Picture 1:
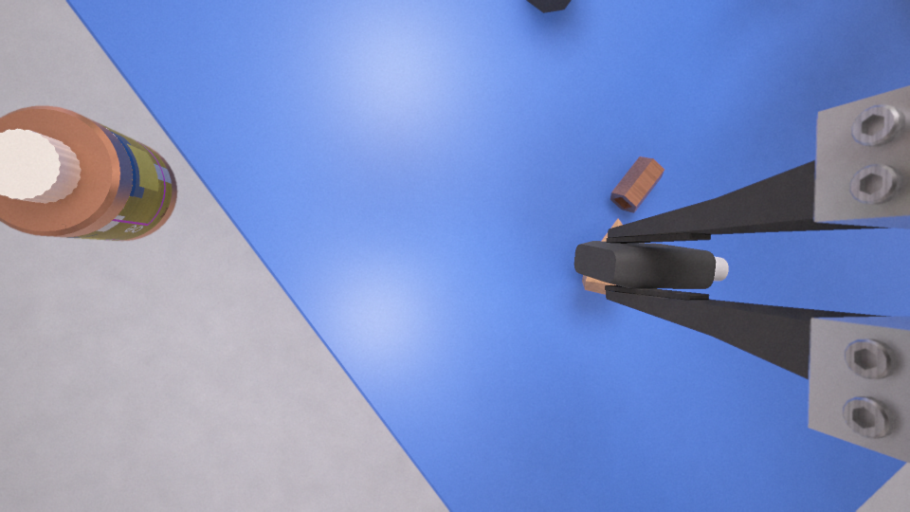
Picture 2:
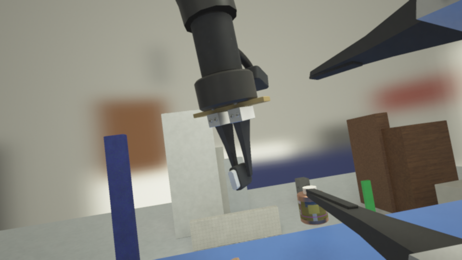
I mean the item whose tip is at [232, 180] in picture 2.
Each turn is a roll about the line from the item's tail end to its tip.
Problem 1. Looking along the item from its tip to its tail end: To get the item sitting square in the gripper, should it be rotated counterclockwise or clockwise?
clockwise
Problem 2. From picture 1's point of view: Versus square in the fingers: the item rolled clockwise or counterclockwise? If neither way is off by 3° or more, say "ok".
clockwise
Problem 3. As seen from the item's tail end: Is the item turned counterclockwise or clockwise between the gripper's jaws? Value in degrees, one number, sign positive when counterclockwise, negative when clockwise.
-7
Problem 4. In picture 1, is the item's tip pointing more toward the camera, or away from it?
away
